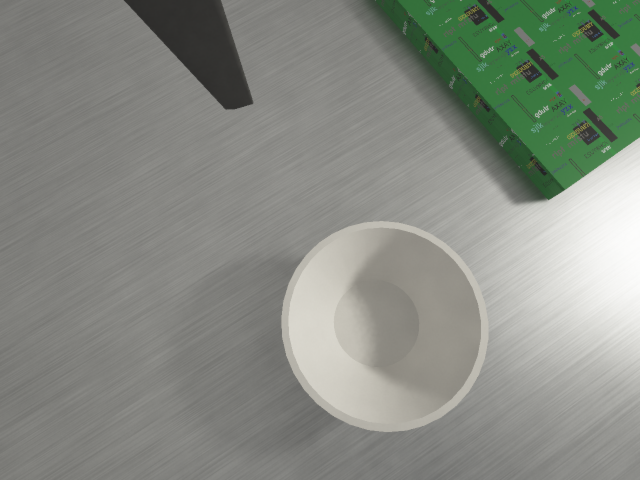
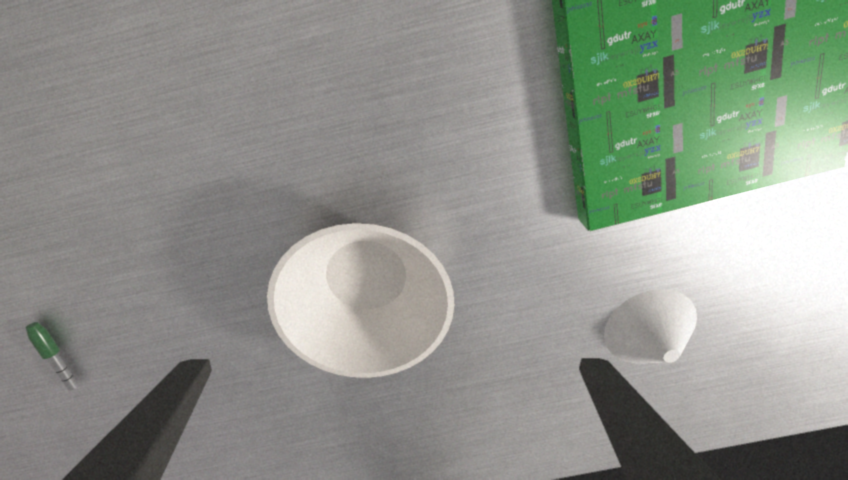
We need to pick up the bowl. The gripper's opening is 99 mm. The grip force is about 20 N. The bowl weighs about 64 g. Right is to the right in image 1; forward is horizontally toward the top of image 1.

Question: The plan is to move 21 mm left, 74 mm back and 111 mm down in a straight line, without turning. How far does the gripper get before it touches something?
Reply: All the way
